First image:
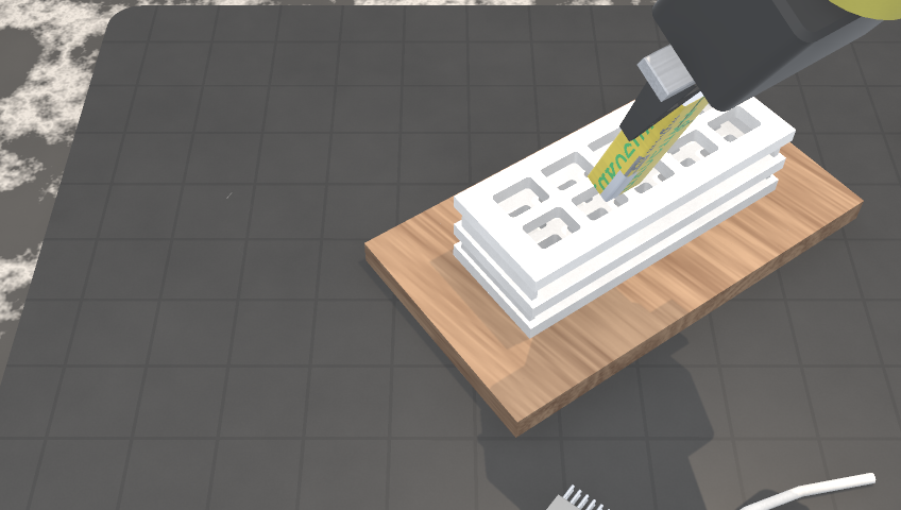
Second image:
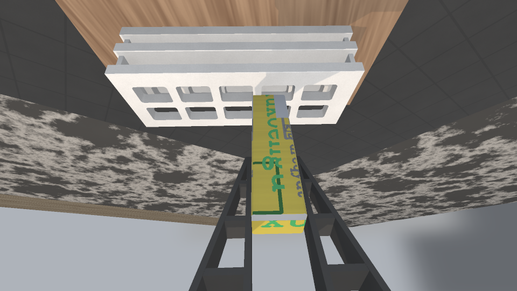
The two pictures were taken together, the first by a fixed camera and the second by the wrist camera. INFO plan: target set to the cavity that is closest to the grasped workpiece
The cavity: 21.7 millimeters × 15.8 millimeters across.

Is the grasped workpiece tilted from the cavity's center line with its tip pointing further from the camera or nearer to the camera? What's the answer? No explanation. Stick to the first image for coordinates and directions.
further
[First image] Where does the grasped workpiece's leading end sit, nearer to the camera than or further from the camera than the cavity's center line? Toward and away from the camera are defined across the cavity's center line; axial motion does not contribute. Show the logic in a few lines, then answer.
The first image: tip at (614, 179), cavity at (599, 199)
The second image: tip at (268, 104), cavity at (277, 93)
Let g be the gap along the axis, d the offset away from the first image's camera, and s the offset to the right in the first image
s ≈ 4.6 mm
In the first image it looks 9.8 mm out along the axis: 0.67 g + 0.74 d - 0.01 s = 9.8
In the second image it looks -6.6 mm across the axis (right is positive): -0.82 d - 0.57 s = -6.6
Solving: g = 9.3 mm, d = 4.9 mm
Answer: further
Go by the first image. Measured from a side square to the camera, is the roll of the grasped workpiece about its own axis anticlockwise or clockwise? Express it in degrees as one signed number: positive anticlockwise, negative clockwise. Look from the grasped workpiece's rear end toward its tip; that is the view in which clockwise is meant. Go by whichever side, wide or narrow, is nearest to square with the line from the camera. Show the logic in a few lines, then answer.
Across its tip, its midline runs from (604, 165) to (623, 192)
Square to the camera, that would run from (600, 168) to (627, 189)
So it's rolled about 19° clockwise
Answer: -19
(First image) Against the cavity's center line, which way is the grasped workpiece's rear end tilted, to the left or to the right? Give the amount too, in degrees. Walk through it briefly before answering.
Tip at (614, 179)
50 mm back along its center line: (657, 124)
If it were straight, that would be at (629, 94)
The difference has a component of 33.0 px to the right
At about 2.54 px/mm, that's 33.0 / 2.54 = 13.0 mm
Its rear end leans asin(13.0 / 50) = 15° that way, so its tip points to the left
Answer: 15° right
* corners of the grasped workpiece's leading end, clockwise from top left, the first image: (586, 175), (622, 155), (641, 182), (605, 203)
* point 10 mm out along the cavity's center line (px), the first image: (602, 184)
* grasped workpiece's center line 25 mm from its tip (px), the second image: (270, 128)
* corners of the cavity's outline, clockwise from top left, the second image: (261, 85), (295, 85), (292, 100), (261, 101)
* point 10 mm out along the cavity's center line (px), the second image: (278, 105)
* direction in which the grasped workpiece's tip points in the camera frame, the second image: [-0.02, -0.67, 0.74]
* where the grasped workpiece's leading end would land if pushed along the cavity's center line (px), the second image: (267, 93)
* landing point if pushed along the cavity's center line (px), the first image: (611, 193)
